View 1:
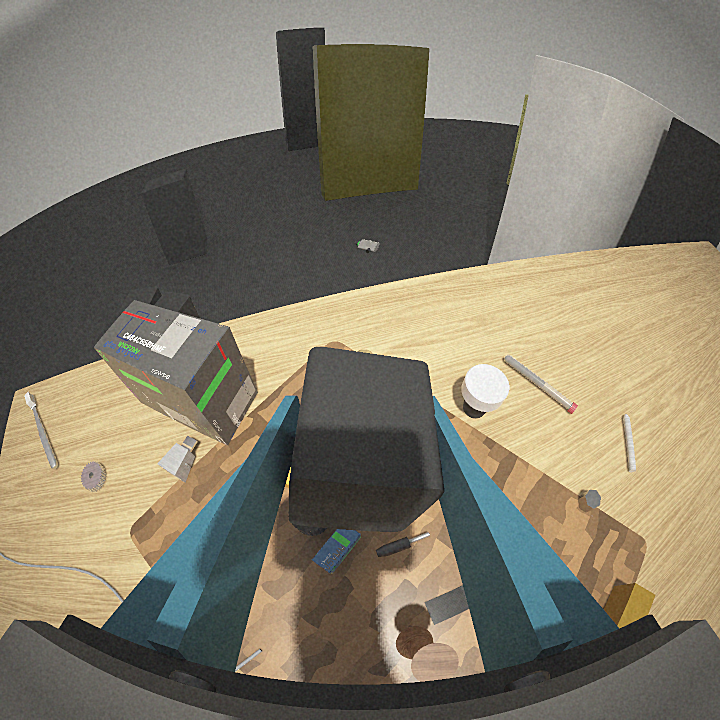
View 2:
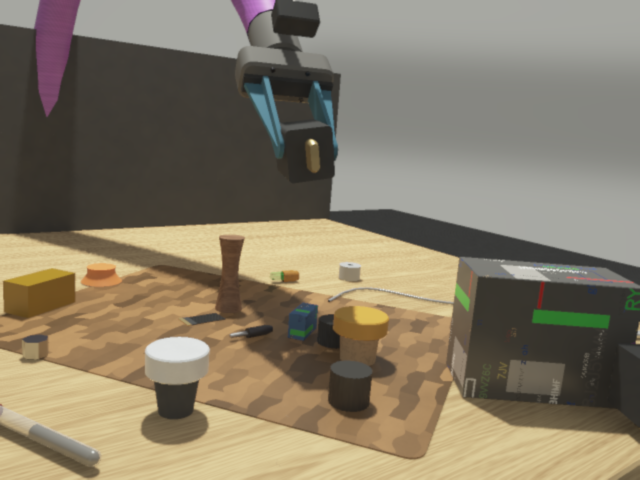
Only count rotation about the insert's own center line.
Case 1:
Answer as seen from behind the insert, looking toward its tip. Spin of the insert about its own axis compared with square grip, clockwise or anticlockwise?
Clockwise
